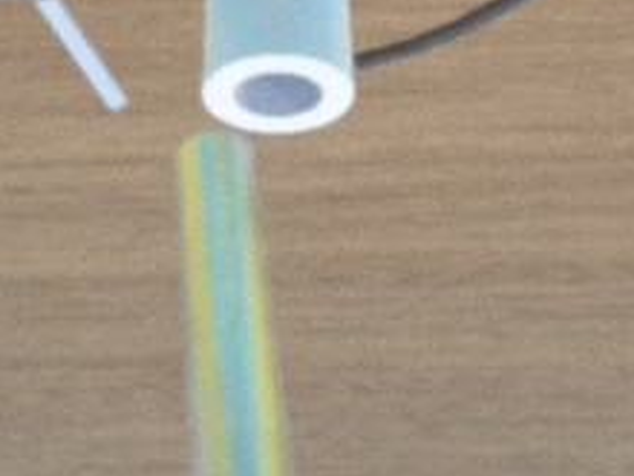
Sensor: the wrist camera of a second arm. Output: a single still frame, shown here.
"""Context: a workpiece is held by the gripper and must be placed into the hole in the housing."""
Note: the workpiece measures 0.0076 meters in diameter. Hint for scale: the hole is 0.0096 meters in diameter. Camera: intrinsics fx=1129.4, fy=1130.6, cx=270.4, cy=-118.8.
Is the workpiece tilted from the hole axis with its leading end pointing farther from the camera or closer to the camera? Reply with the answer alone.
farther

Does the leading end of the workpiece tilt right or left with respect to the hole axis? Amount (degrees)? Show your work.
Leading end at (213, 157)
20 mm back along its center line: (231, 346)
If it were straight, that would be at (206, 373)
The difference has a component of 24.9 px right
At about 11.93 px/mm, that's 24.9 / 11.93 = 2.1 mm
Its tail end leans asin(2.1 / 20) = 6° that way, so its leading end points left
Final answer: left, 6 degrees

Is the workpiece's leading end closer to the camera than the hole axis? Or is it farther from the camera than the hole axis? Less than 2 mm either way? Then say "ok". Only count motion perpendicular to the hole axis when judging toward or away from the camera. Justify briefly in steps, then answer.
Leading end at (213, 157), hole at (277, 95)
Gap along the axis ≈ 8.2 mm
Pushed straight in, it lands at (216, 82)
Its miss has a component of 12.3 px closer to the camera
Scale that way ≈ 4.98 px/mm
Offset = 12.3 / 4.98 = 2.5 mm
Final answer: closer
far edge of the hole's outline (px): (276, 118)
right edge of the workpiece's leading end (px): (252, 154)
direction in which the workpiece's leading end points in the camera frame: [-0.11, -0.58, 0.80]
